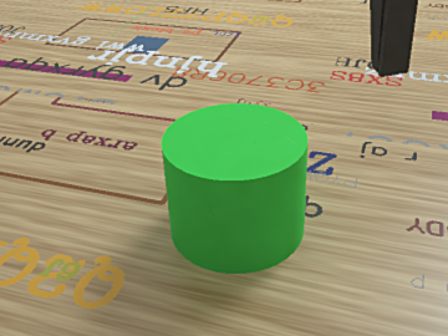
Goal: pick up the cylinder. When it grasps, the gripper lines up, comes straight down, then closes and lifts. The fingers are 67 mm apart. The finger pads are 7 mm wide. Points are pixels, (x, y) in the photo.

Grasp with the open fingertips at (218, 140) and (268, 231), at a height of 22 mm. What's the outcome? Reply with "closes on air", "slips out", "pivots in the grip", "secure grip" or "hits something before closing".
secure grip
